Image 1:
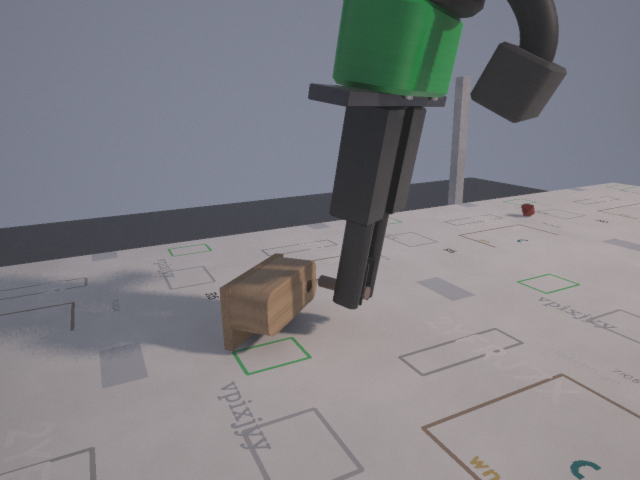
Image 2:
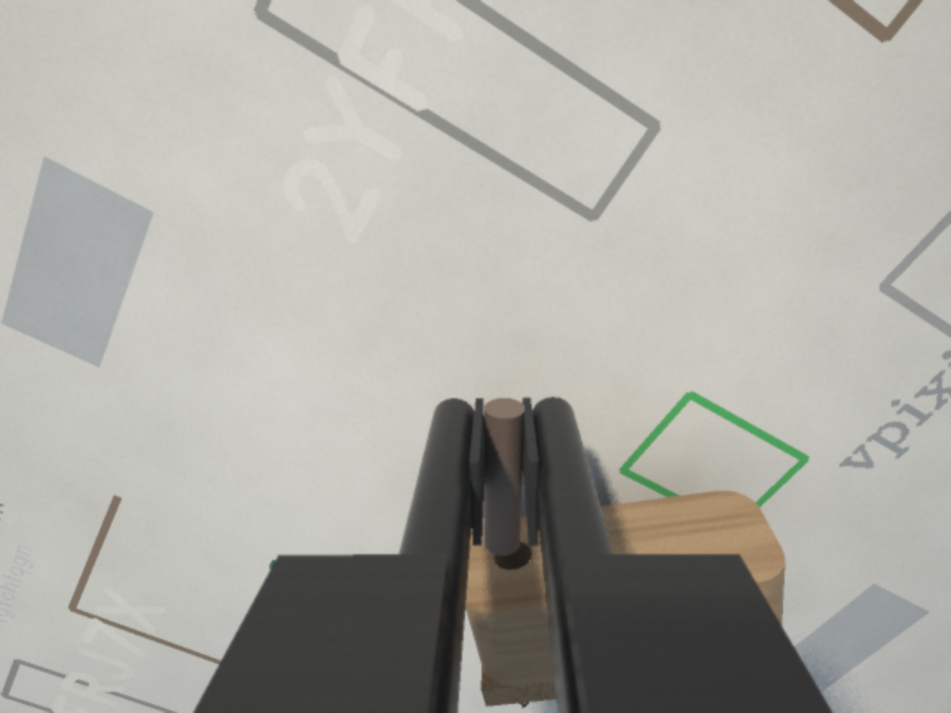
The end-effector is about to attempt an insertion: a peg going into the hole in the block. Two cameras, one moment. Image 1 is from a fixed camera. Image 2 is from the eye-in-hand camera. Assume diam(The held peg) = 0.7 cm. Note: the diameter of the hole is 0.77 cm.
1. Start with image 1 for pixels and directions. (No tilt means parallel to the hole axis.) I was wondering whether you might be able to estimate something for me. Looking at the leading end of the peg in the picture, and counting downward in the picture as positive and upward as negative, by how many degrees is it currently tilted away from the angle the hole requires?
-6°
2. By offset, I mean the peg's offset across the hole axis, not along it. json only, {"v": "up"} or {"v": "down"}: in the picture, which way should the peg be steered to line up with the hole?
{"v": "down"}
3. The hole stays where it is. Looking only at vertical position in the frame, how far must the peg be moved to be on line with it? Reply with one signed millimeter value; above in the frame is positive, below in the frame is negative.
-3.8 mm
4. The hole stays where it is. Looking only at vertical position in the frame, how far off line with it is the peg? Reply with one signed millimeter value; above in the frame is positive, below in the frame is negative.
+3.8 mm
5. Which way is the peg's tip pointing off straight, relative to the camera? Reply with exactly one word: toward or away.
away
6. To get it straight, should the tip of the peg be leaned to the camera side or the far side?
Lean it 9° to the camera side.
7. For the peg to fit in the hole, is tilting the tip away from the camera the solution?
No
